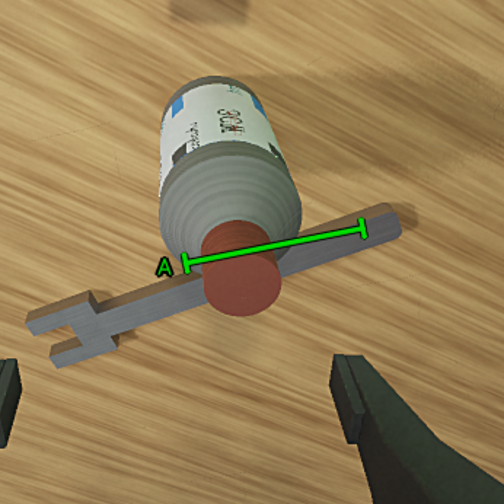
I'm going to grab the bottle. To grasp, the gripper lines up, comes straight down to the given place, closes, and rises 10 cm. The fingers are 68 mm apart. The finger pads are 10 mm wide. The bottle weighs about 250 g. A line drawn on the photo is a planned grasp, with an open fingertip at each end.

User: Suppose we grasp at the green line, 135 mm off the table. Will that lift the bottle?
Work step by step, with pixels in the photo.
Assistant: Open fingertips: [185, 263] and [362, 228]
Way in: clear.
The fingers overlap it by 18 mm from their tips.
Width at the pads: 29 mm
Once gripped, the pads press on it head-on.
Weight: about 250 g
Center of mass: [222, 174], 3 mm horizontally from the middle of where it's gripped
The pads can hold that.
Answer: Yes
